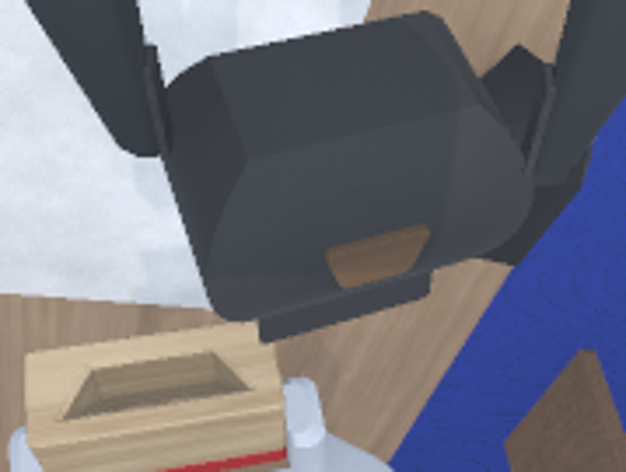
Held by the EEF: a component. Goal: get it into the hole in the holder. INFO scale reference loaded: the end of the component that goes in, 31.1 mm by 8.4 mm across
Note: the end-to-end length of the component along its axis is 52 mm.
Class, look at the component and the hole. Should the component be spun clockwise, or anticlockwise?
clockwise

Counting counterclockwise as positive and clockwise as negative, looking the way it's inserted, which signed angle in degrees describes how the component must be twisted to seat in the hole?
-8°

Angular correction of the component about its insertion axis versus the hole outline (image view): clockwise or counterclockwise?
clockwise

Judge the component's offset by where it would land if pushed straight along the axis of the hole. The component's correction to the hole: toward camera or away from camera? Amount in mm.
Toward camera, 6.7 mm.

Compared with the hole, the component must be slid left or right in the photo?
Left

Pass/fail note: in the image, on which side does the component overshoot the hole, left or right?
Right
